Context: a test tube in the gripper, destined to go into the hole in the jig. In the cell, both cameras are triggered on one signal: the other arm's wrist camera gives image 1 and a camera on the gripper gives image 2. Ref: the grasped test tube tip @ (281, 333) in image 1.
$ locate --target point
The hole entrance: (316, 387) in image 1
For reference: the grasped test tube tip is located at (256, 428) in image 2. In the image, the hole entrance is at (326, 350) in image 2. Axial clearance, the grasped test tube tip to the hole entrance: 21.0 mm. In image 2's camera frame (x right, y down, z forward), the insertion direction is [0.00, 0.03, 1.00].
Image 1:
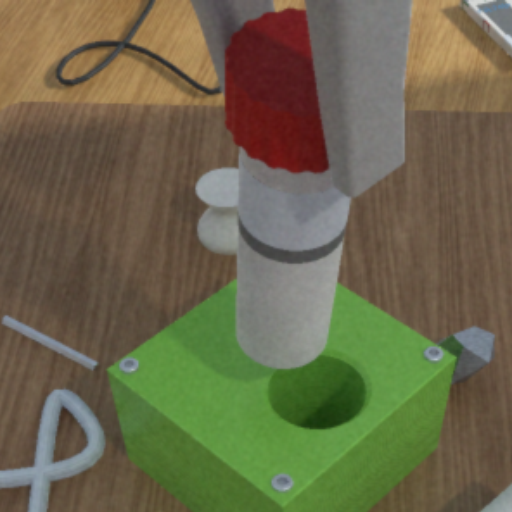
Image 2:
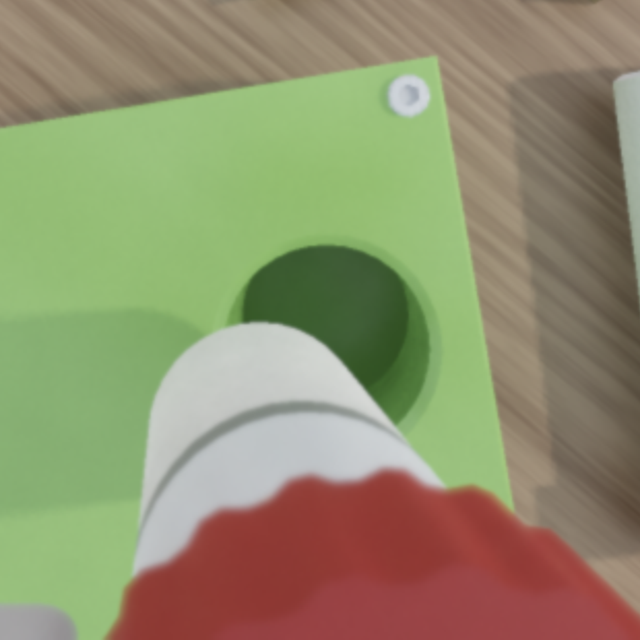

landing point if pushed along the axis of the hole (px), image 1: (282, 379)
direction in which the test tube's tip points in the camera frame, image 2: [-0.14, 0.01, 0.99]
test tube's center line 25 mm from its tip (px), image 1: (286, 277)
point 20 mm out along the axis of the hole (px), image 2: (326, 374)

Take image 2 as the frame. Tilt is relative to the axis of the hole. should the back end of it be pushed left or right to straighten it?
left

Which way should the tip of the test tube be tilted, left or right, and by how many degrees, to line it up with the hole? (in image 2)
Right, 8 degrees
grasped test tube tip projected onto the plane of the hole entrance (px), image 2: (265, 395)

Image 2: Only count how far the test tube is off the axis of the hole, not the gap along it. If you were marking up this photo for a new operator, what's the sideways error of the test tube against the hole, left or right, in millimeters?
Left, 9.3 mm

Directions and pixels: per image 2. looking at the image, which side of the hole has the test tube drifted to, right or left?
left

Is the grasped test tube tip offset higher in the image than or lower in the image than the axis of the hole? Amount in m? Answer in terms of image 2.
0.0069 m lower

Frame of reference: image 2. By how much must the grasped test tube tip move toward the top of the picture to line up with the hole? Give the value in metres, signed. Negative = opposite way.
0.0069
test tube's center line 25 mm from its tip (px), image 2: (274, 486)
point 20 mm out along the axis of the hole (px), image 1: (318, 343)
